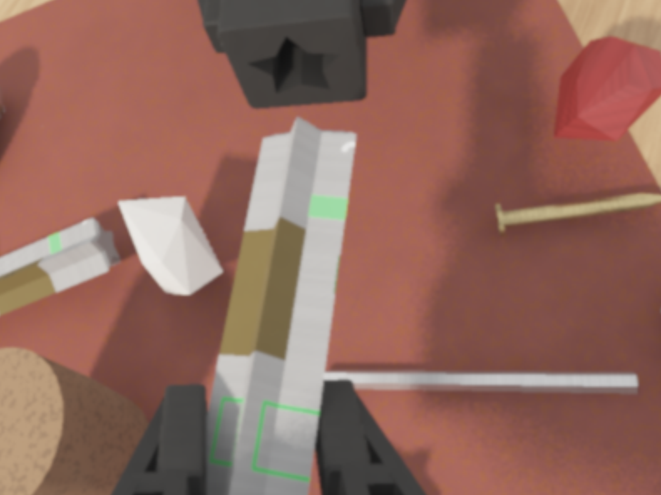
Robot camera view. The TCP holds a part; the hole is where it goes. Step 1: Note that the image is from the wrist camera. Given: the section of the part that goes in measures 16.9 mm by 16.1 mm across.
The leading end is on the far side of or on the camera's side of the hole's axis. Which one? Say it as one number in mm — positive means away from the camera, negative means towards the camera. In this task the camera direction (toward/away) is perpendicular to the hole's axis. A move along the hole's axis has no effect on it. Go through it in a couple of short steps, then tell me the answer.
Leading end at [313, 140], hole at [295, 68]
Gap along the axis ≈ 14.5 mm
Pushed straight in, it lands at [316, 73]
Its miss has a component of 4.4 px away from the camera
Scale that way ≈ 3.32 px/mm
Offset = 4.4 / 3.32 = 1.3 mm
Final answer: 1.3
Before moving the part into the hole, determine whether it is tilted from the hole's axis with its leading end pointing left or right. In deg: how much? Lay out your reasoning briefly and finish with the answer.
Leading end at [313, 140]
50 mm back along its center line: [264, 438]
If it were straight, that would be at [301, 442]
The difference has a component of 37.1 px left
At about 7.01 px/mm, that's 37.1 / 7.01 = 5.3 mm
Its rear end leans asin(5.3 / 50) = 6° that way, so its leading end points right
Final answer: 6° right
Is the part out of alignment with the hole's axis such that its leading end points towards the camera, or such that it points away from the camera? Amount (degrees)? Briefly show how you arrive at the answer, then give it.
If it were straight, the part would be seen about 59° from end-on
It's seen about 60° from end-on
Its rear end leans 60 - 59 = 1° away from the camera, so its leading end points towards the camera
Final answer: 1° towards
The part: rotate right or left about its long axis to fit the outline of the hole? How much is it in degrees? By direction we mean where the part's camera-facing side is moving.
7° right
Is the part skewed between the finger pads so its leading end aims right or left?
right
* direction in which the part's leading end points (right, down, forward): [0.18, -0.90, 0.41]
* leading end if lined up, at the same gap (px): [292, 135]
